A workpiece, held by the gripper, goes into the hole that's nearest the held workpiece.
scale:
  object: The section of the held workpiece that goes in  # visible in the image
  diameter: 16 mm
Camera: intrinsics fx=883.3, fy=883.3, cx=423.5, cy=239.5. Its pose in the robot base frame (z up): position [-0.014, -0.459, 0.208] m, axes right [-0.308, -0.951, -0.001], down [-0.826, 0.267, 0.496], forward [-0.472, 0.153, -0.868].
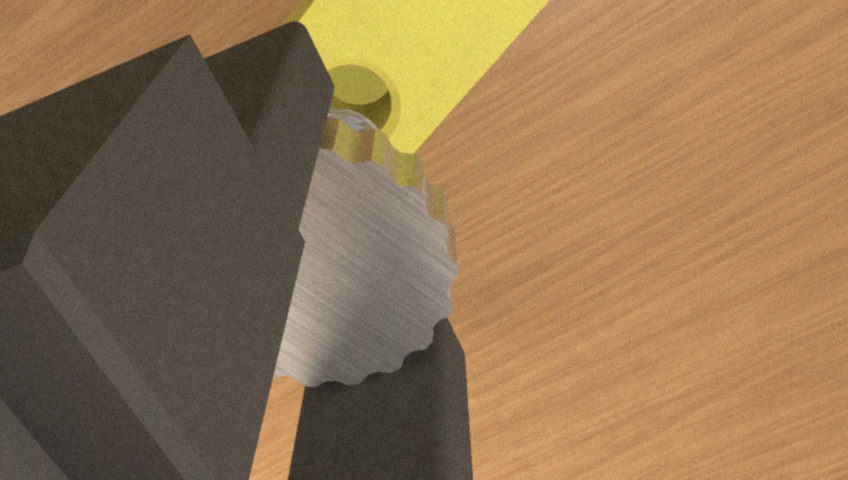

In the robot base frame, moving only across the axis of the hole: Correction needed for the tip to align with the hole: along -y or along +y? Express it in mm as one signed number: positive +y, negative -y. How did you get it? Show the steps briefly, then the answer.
Move right ≈ -0.1 mm, along [-0.51, -0.86, 0.00]
Move farther from the camera ≈ 1.2 mm, along [-0.86, 0.51, 0.00]
y: -0.1 × -0.86 + 1.2 × 0.51 = 0.7 mm
Final answer: 0.7

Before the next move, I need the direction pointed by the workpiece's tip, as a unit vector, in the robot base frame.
[0.00, 0.00, -1.00]

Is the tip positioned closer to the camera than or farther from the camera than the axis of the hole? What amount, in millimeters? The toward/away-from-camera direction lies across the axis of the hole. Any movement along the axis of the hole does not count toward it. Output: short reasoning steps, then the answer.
Tip at x=342, y=148, hole at x=350, y=107
Gap along the axis ≈ 23.6 mm
Pushed straight in, it lands at x=352, y=101
Its miss has a component of 5.7 px closer to the camera
Scale that way ≈ 4.63 px/mm
Offset = 5.7 / 4.63 = 1.2 mm
Final answer: 1.2 mm closer

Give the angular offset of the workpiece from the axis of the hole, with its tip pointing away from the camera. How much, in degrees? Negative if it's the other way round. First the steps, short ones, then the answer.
If it were straight, the workpiece would be seen about 24° from end-on
It's seen about 24° from end-on
Its rear end leans 24 - 24 = 0°
Final answer: 0

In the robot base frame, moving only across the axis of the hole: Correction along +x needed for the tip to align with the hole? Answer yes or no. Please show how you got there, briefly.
Move right ≈ -0.1 mm, along [-0.51, -0.86, 0.00]
Move farther from the camera ≈ 1.2 mm, along [-0.86, 0.51, 0.00]
x: -0.1 × -0.51 + 1.2 × -0.86 = -1.0 mm
Final answer: No

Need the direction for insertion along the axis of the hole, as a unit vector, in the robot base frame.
[0.00, 0.00, -1.00]

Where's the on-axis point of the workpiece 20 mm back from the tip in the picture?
x=332, y=199

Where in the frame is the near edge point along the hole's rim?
x=358, y=68

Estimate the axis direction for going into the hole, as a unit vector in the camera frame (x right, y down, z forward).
[0.00, -0.50, 0.87]

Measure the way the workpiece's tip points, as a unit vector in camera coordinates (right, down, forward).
[0.00, -0.50, 0.87]

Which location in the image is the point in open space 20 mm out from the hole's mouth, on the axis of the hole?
x=342, y=146

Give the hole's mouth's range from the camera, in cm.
18.2 cm
